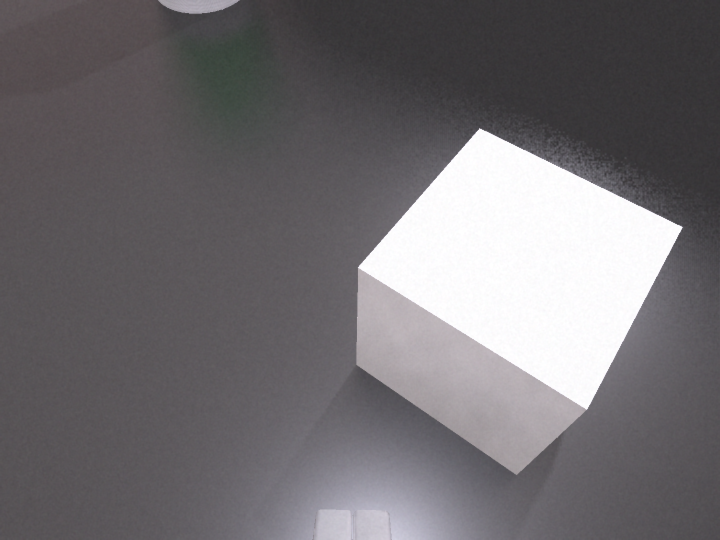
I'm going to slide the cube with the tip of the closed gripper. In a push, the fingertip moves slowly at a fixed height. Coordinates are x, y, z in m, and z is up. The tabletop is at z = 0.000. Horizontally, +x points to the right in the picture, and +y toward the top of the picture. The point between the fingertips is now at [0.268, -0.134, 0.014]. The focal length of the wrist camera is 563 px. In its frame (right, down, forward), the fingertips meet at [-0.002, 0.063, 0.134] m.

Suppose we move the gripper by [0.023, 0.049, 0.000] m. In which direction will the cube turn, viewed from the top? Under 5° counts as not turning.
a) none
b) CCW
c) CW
c

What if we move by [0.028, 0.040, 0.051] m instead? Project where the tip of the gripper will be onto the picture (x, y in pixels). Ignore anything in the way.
[495, 277]

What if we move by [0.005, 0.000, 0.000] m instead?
[372, 533]

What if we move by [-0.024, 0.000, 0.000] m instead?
[250, 532]

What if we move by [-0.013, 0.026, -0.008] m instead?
[306, 433]
